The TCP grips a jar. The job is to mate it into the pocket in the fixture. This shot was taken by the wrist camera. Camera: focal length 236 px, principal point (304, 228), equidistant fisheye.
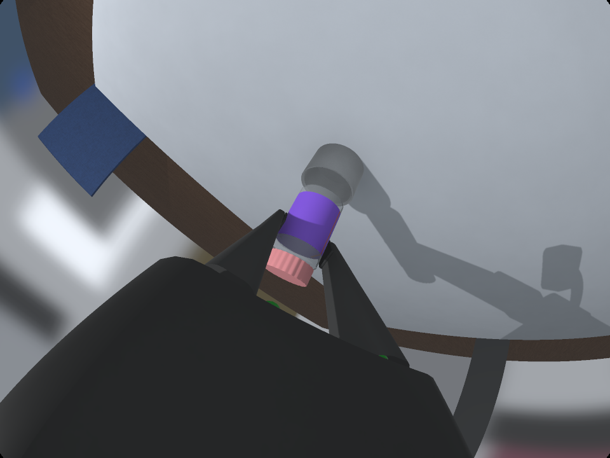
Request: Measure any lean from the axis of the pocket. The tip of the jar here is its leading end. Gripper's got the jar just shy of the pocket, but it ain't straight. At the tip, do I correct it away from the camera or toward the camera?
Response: Away
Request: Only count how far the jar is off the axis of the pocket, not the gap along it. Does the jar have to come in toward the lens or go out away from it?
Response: out
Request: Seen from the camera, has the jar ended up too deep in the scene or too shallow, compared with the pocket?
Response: Too shallow
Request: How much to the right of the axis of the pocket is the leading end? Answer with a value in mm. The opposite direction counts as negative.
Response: 1.2
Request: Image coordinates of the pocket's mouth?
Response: (326, 187)
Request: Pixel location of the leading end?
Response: (322, 197)
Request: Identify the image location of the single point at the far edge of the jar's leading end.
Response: (318, 206)
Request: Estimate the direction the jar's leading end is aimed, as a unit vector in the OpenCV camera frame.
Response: [0.42, -0.83, 0.36]
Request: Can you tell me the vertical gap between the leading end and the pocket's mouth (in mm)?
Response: 14.9
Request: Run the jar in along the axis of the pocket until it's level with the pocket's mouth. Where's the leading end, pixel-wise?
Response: (329, 184)
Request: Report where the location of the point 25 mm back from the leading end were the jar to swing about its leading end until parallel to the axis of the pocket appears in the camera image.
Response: (309, 222)
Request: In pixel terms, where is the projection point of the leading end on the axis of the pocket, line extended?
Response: (319, 200)
